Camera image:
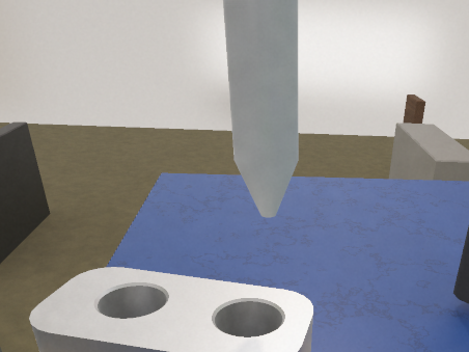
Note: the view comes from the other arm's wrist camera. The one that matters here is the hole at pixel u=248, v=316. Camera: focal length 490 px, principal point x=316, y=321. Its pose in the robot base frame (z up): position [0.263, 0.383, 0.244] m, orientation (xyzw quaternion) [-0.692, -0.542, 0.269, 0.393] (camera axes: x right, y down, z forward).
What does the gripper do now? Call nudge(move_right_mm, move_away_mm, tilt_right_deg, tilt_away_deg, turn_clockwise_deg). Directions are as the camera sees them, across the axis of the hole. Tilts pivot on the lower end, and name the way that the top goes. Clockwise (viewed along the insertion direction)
nudge(-6.0, -17.9, 2, -1, 0)
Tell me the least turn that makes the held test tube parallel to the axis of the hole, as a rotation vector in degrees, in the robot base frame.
[-2, 1, 0]
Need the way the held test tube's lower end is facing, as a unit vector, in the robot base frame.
[0.02, 0.03, -1.00]
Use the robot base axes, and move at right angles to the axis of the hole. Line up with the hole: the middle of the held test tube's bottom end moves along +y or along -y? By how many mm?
-y, 9 mm
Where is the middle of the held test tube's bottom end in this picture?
x=268, y=214
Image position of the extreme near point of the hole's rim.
x=248, y=335
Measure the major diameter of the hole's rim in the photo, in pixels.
68 px
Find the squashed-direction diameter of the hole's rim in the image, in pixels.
36 px
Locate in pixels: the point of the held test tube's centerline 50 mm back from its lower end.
x=261, y=12
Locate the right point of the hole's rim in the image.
x=282, y=315
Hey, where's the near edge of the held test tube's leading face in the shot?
x=268, y=217
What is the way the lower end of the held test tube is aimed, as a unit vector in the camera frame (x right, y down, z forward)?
[-0.02, 0.85, 0.53]
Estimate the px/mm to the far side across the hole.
1.9
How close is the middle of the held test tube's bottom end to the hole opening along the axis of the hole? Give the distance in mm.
24 mm
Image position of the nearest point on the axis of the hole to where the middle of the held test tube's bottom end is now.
x=246, y=239
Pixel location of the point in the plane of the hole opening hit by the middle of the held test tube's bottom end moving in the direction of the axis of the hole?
x=268, y=285
